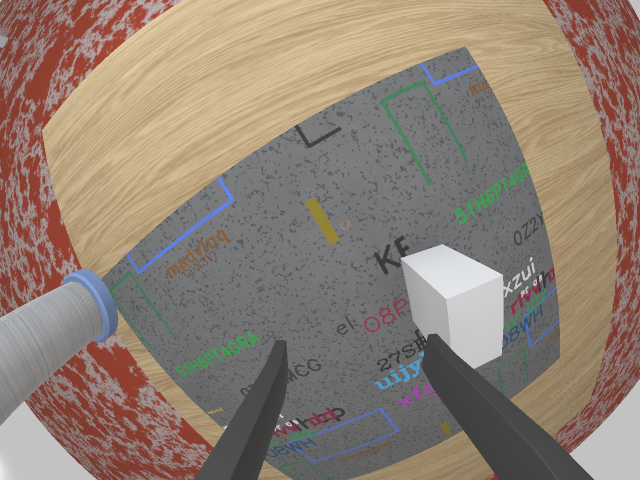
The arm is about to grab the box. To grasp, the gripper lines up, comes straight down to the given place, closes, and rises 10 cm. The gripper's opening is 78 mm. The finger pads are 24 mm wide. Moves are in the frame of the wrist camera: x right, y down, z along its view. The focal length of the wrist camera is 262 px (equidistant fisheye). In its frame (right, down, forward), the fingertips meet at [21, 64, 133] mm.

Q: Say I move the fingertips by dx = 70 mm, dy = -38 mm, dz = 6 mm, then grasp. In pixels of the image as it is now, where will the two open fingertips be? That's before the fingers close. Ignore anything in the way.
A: [413, 286] and [515, 279]

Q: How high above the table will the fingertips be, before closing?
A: 82 mm

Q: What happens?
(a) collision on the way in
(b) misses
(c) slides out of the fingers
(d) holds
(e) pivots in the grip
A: d

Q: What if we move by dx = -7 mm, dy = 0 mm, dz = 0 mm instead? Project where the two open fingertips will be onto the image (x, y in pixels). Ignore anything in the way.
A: [275, 357] and [413, 352]

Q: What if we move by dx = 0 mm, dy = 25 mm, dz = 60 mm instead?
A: [297, 354] and [394, 350]

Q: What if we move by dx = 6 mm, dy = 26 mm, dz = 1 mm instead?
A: [298, 396] and [427, 387]

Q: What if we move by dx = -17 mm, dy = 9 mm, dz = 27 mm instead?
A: [267, 351] and [384, 350]

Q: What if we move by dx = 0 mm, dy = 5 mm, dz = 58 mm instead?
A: [296, 331] and [396, 328]

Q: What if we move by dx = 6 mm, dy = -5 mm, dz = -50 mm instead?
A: [287, 401] and [478, 381]

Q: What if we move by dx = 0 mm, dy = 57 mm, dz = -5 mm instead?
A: [290, 438] and [414, 430]

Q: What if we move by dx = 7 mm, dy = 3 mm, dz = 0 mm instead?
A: [300, 362] and [434, 354]
